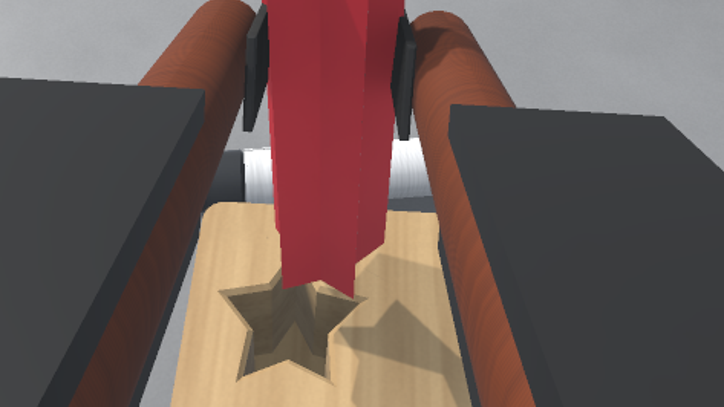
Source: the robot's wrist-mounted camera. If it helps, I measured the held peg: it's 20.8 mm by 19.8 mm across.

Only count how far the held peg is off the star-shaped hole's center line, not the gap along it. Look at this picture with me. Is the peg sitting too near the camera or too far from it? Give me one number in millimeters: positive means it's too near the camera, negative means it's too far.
-6.4 mm
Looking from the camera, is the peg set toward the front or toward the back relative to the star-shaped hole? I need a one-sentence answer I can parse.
It is set toward the back.
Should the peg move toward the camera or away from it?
toward
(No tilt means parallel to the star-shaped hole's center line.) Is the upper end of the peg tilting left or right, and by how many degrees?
Left, 2 degrees
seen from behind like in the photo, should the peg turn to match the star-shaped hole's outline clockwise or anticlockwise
anticlockwise
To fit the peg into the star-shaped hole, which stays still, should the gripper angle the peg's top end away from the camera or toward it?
Angle the top end 3 degrees toward the camera.
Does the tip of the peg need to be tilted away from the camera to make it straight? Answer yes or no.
yes
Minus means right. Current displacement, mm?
-5.9 mm
